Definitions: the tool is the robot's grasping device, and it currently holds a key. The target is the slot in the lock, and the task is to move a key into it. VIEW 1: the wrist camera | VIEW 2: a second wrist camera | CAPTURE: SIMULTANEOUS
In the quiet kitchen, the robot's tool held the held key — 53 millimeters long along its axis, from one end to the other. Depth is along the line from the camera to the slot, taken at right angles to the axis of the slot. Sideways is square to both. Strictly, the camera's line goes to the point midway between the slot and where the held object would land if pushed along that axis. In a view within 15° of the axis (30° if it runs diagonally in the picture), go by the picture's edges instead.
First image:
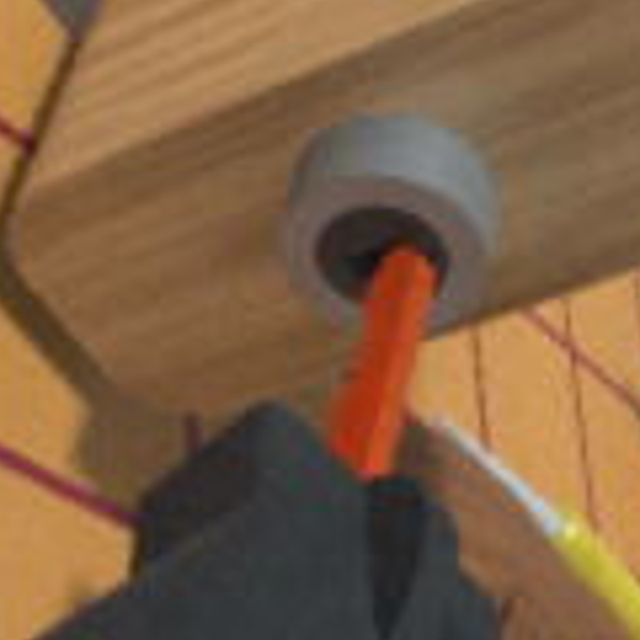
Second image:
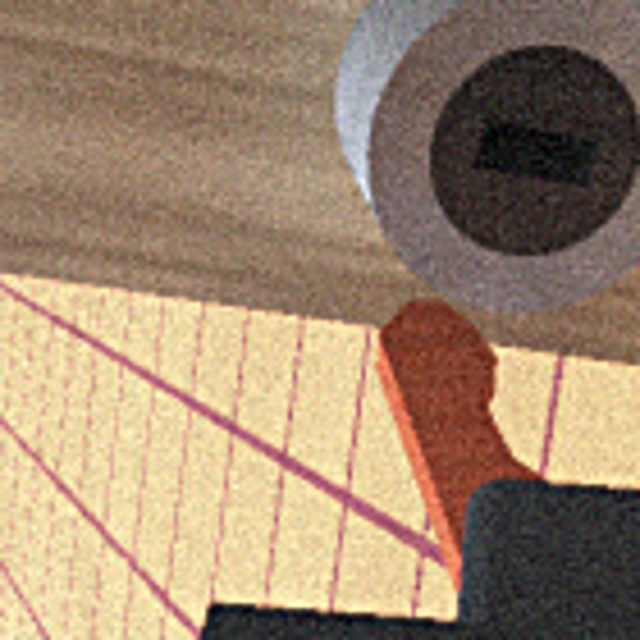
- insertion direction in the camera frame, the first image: [0.13, -0.67, 0.73]
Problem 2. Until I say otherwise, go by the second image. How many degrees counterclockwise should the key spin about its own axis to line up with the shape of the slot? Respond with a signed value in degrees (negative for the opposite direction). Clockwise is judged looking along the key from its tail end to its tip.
-12.4
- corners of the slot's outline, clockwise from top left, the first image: (342, 259), (406, 235), (422, 257), (357, 280)
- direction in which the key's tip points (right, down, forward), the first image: [0.17, -0.62, 0.77]
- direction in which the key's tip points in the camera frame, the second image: [-0.26, -0.64, 0.73]
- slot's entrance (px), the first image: (382, 258)
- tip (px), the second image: (423, 318)
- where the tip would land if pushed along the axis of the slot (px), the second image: (383, 237)
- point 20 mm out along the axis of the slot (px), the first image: (351, 417)
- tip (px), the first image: (405, 258)
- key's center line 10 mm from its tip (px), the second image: (465, 422)
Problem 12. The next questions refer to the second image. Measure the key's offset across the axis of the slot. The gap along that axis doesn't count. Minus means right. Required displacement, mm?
-10 mm
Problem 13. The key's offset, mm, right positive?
-10 mm
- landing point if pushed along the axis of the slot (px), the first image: (418, 181)
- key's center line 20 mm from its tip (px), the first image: (363, 420)
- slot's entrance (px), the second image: (536, 153)
